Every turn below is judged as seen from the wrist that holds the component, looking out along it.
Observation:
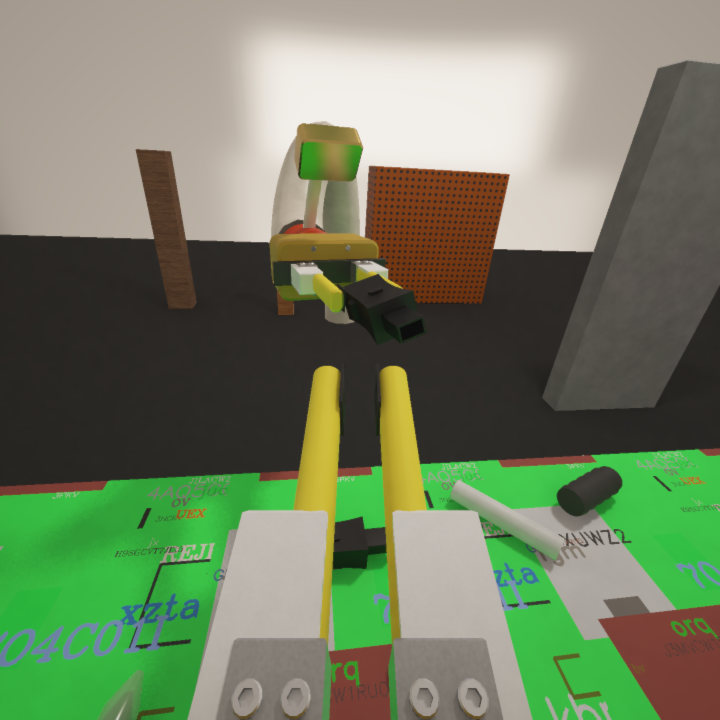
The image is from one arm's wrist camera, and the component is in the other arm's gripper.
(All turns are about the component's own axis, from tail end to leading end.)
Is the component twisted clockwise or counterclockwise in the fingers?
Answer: clockwise

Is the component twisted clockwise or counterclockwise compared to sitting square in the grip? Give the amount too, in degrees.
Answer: clockwise, 17 degrees
